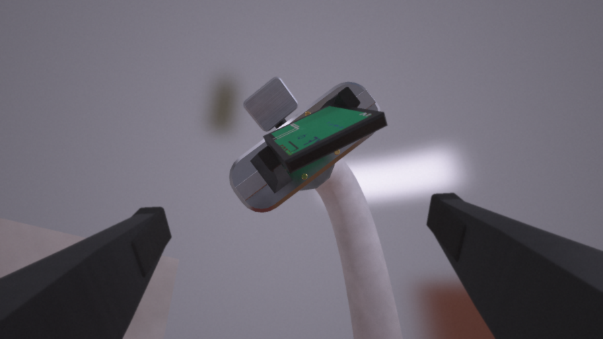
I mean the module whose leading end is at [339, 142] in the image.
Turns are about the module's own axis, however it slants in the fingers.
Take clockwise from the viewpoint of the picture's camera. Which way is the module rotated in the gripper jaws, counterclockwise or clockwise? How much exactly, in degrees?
clockwise, 11°

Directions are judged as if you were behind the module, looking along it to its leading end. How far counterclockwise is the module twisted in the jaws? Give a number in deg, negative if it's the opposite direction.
11

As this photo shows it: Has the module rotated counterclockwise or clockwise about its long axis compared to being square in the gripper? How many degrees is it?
clockwise, 11°
